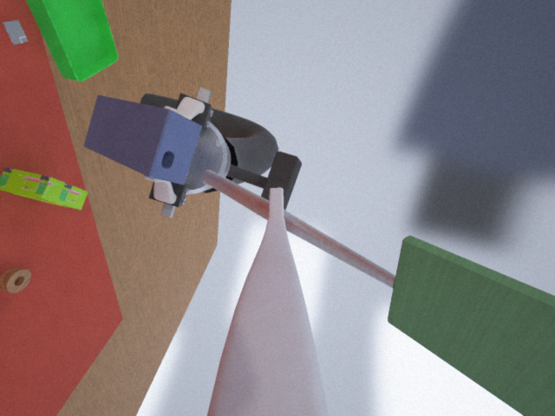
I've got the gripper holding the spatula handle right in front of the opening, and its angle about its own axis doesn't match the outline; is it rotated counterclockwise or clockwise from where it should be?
It's rotated 39° counterclockwise from where it should be.

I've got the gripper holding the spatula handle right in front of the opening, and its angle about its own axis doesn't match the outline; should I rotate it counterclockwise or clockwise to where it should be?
Rotate it 39° clockwise.

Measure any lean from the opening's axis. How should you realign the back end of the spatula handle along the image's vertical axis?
Tilt it up

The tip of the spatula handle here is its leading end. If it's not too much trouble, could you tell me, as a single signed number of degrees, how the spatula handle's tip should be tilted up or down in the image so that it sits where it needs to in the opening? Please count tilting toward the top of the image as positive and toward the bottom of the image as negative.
-5°

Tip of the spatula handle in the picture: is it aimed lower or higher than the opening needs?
higher

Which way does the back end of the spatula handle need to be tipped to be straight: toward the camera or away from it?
The back end needs to be tipped away from the camera.

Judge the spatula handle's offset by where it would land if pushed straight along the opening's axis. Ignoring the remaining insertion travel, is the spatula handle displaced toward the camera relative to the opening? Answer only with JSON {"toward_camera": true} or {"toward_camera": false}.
{"toward_camera": false}

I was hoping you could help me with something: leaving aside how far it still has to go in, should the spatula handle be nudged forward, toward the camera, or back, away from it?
forward
